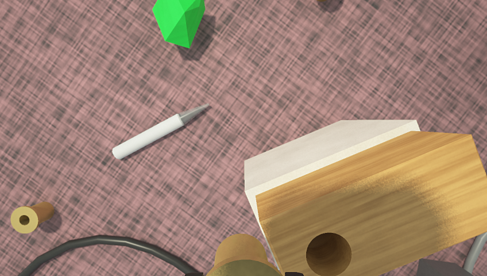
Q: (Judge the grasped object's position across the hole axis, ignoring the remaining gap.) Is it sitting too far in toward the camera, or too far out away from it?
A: Too far in toward the camera
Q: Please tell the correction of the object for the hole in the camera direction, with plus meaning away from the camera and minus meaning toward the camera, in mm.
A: +12.6 mm
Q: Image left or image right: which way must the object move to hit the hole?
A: Image right
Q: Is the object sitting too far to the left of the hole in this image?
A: Yes
